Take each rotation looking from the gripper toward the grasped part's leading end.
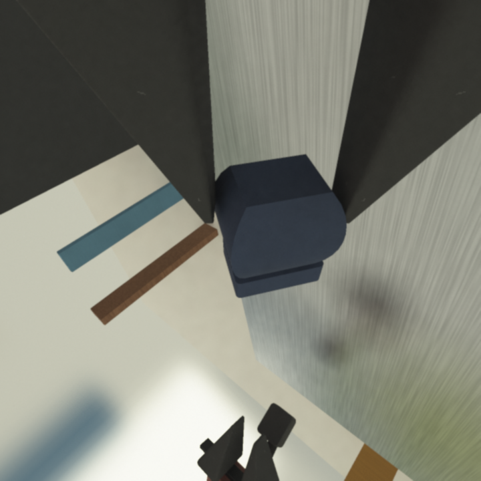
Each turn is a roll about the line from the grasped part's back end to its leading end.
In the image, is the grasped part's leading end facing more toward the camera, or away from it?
Away
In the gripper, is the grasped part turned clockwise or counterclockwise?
Counterclockwise
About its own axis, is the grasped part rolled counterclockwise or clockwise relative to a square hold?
Counterclockwise
